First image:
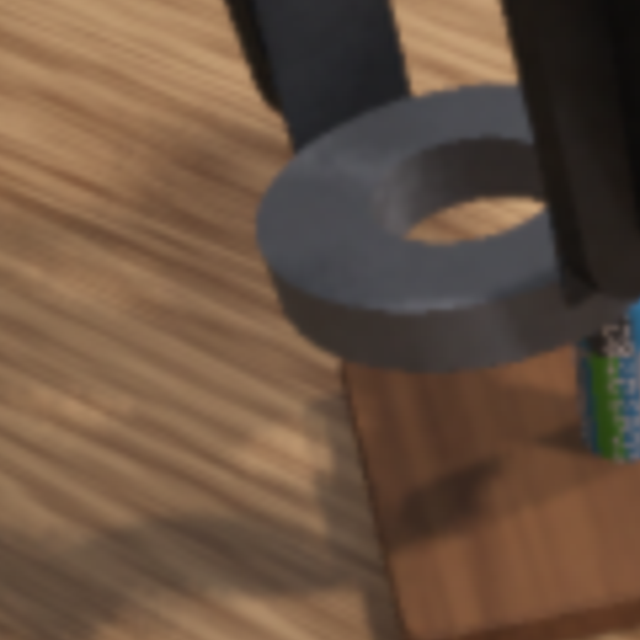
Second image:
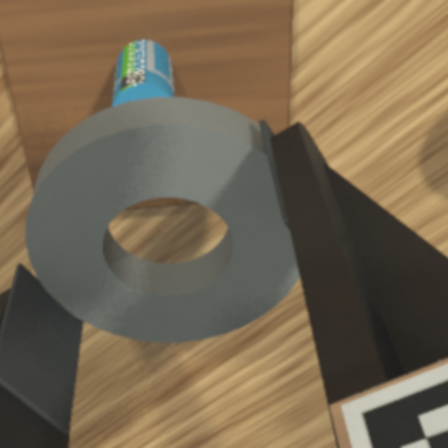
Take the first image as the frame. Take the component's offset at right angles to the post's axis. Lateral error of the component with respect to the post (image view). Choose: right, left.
Left

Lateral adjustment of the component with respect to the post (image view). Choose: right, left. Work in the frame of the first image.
Right

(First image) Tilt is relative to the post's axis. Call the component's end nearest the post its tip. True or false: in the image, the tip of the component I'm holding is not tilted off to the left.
True

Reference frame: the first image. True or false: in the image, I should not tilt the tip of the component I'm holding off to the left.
False

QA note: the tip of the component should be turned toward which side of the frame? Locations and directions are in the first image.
Left

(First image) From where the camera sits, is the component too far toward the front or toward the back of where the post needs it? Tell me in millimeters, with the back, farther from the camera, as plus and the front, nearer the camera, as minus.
-5 mm
